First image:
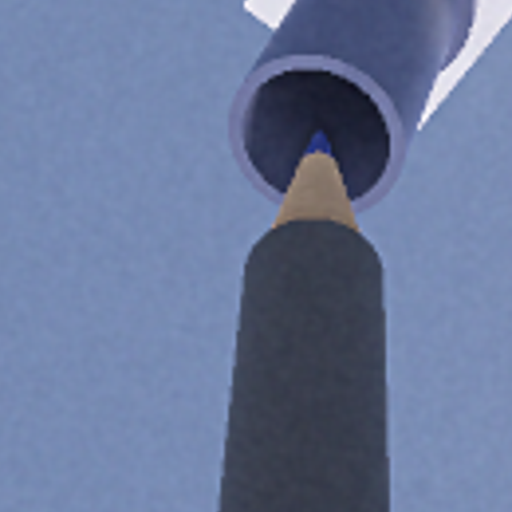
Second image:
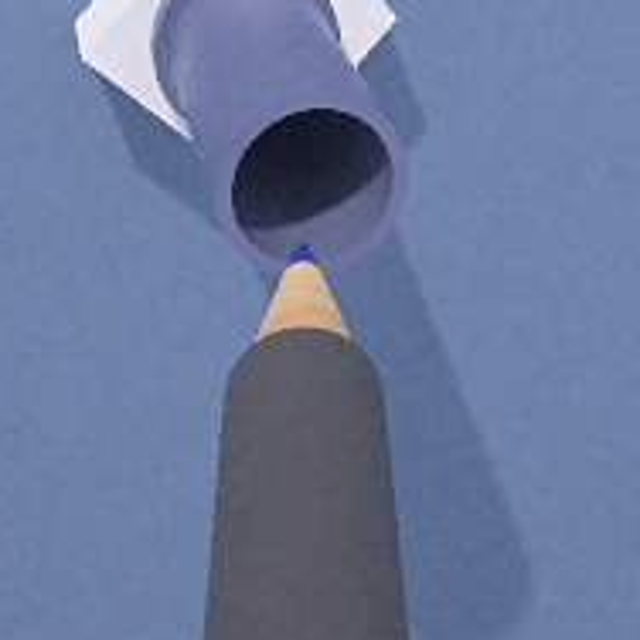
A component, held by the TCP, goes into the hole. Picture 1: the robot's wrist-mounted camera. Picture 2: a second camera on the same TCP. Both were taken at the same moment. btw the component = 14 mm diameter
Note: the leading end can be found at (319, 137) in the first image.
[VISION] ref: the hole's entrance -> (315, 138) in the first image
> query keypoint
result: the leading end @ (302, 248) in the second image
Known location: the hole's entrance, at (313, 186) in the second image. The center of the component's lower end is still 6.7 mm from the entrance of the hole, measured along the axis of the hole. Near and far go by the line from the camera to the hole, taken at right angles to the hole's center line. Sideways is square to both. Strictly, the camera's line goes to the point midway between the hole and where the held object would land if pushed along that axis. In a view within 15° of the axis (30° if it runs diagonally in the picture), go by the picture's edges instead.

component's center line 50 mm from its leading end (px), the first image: (308, 416)
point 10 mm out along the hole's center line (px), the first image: (295, 178)
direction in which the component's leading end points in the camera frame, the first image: [0.04, -0.33, 0.94]
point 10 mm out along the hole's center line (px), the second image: (334, 230)
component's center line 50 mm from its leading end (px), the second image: (305, 568)
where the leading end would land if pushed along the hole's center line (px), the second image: (289, 218)
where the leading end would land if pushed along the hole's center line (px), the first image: (332, 111)
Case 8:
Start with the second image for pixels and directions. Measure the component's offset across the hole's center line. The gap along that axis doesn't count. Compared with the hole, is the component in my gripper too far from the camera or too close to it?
It's too far from the camera.
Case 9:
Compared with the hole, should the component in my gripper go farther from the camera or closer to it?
It should go closer to the camera.
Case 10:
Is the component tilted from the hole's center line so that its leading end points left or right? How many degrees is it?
right, 10°
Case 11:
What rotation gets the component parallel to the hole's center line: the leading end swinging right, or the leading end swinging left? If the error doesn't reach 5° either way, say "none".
left
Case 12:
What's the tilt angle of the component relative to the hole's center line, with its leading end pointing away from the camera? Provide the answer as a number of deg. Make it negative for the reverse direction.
+7
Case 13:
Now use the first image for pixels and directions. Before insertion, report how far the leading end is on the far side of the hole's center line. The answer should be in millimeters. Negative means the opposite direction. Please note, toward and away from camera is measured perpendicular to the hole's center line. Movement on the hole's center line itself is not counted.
-4
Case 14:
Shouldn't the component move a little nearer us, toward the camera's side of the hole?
No
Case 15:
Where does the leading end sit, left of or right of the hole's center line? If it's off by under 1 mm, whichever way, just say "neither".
neither
